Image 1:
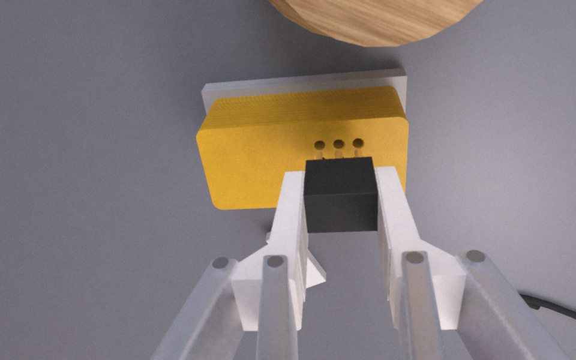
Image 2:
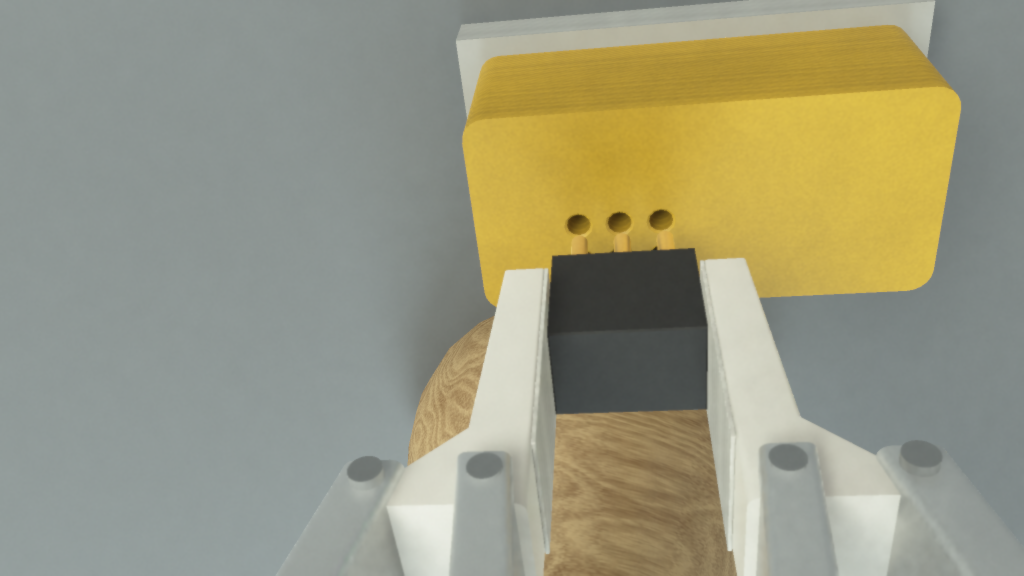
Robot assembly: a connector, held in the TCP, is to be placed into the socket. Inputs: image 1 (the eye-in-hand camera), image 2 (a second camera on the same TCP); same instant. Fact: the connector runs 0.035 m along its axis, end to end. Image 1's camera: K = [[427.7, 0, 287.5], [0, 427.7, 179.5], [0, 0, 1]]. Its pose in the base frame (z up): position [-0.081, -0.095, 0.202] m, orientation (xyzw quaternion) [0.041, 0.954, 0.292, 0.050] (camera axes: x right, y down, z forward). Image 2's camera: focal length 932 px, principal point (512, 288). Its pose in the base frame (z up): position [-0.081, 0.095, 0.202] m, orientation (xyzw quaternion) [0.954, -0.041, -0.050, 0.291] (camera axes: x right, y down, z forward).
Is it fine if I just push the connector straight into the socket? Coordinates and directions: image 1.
Yes. It's lined up and straight, so slide it straight in.
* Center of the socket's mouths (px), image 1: (339, 152)
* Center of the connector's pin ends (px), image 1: (338, 161)
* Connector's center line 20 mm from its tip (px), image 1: (340, 189)
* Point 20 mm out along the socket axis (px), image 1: (340, 179)
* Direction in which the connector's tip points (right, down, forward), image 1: [0.07, -0.56, 0.82]
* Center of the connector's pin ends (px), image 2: (623, 258)
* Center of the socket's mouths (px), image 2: (620, 241)
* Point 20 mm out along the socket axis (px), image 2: (623, 299)
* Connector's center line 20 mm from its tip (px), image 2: (626, 319)
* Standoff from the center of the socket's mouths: 6.7 mm
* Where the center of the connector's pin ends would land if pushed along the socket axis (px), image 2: (622, 240)
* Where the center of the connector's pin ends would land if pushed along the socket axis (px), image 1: (338, 153)
